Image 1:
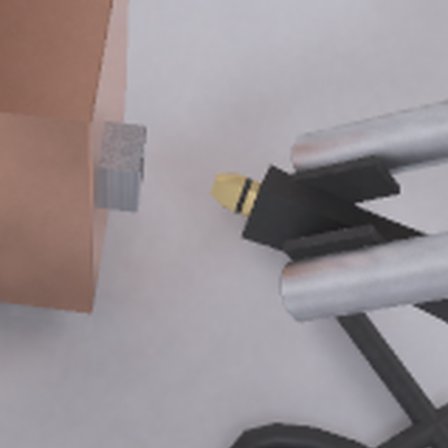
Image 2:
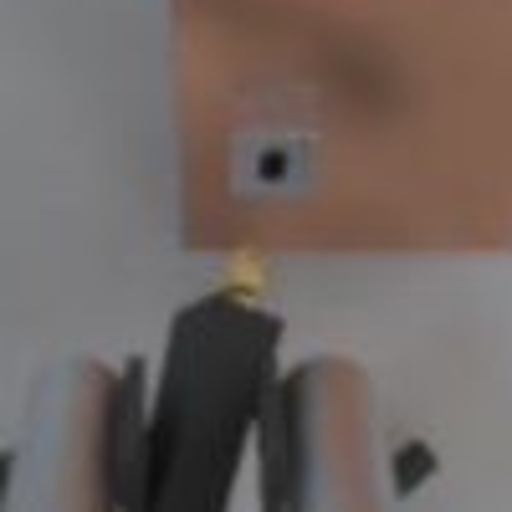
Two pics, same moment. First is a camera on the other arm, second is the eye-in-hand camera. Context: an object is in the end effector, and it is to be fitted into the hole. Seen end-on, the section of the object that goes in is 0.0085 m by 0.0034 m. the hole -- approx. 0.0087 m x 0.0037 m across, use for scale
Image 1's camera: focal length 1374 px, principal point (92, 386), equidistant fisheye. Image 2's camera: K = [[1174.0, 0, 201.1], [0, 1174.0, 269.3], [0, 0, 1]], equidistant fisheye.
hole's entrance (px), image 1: (142, 169)
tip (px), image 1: (213, 183)
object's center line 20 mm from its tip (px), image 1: (303, 220)
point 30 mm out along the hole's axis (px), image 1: (282, 188)
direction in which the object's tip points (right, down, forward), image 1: [-0.92, -0.39, 0.10]
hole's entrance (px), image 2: (272, 166)
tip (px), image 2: (246, 251)
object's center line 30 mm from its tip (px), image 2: (185, 470)
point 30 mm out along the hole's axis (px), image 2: (278, 369)
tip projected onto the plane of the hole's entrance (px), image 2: (244, 149)
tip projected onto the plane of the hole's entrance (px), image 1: (140, 174)
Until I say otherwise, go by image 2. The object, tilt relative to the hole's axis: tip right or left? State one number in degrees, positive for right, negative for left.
15
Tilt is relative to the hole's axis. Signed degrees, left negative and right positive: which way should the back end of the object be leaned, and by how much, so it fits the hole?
+15°
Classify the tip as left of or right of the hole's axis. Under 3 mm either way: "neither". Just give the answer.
left
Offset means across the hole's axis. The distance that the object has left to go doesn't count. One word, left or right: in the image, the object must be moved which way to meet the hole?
right
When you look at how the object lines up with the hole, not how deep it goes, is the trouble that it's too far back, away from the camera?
No
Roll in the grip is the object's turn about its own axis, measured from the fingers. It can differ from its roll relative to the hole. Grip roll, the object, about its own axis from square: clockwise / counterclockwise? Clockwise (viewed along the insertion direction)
clockwise
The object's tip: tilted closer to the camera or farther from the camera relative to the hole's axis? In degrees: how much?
closer, 3°
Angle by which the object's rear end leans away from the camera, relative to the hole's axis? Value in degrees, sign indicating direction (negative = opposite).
3
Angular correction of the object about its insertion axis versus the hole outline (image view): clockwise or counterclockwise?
counterclockwise
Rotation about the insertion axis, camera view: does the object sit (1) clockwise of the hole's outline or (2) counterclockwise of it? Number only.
1
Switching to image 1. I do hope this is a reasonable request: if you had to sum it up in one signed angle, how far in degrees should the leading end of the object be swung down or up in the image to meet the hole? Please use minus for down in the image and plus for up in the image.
-15°
